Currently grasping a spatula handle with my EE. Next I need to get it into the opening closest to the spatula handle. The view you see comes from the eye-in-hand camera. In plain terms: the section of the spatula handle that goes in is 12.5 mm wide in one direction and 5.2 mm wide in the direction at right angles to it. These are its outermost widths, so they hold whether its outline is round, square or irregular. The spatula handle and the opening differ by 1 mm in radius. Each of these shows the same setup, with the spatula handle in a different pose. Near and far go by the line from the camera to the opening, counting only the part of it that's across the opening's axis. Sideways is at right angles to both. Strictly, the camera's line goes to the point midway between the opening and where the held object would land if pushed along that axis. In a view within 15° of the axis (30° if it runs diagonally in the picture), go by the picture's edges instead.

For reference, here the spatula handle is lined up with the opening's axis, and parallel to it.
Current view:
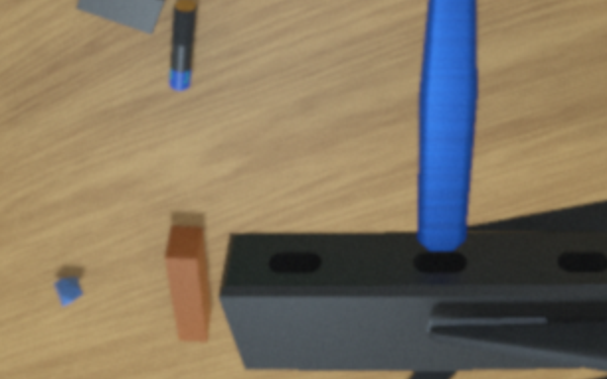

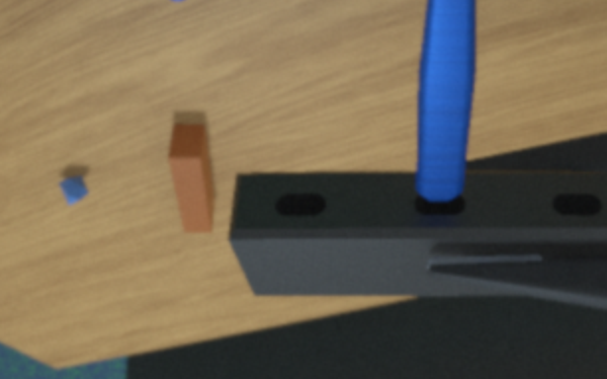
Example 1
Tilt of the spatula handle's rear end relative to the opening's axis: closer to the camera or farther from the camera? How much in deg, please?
0°

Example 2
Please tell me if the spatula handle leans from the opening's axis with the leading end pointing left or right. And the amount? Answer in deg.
0°

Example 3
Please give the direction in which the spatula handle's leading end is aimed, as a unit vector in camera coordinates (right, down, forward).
[0.00, 0.44, 0.90]

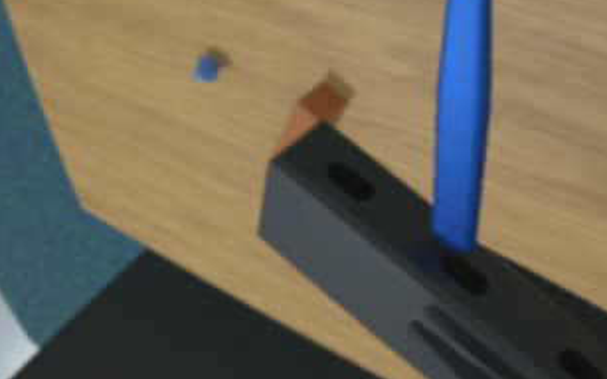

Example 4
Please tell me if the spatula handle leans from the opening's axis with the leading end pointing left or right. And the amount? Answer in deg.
Right, 17°

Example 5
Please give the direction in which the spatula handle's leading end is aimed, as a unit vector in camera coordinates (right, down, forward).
[0.00, 0.61, 0.79]
